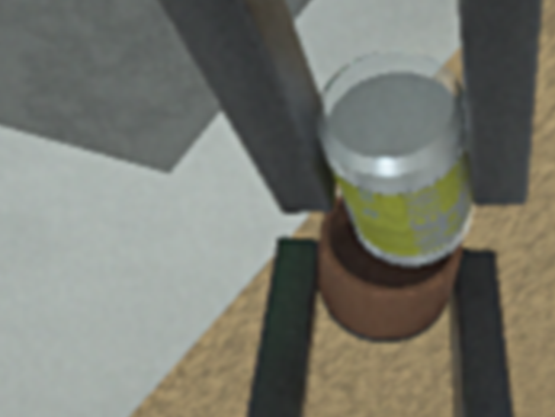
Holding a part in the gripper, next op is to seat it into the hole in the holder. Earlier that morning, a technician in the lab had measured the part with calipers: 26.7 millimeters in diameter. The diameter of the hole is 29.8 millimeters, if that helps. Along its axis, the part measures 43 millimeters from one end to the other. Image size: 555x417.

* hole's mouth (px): (392, 233)
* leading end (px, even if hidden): (414, 213)
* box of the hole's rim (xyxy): [327, 184, 455, 288]
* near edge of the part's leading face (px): (409, 259)
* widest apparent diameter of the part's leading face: 100 px
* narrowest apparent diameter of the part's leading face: 88 px
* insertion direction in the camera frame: [-0.15, 0.61, 0.78]
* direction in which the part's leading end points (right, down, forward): [0.04, 0.46, 0.89]
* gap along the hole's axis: 8 mm
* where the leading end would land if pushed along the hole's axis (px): (410, 233)
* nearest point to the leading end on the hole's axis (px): (395, 213)
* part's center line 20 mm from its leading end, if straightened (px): (424, 154)

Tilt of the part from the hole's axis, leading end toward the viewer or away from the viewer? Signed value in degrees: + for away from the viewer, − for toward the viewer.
12

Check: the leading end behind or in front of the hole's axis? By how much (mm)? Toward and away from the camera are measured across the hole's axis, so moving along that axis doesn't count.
1 mm behind

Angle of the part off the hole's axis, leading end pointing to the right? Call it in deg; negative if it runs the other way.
10

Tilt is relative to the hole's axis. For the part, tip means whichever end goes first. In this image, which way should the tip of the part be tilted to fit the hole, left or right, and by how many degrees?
Left, 10 degrees
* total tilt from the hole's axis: 16 deg
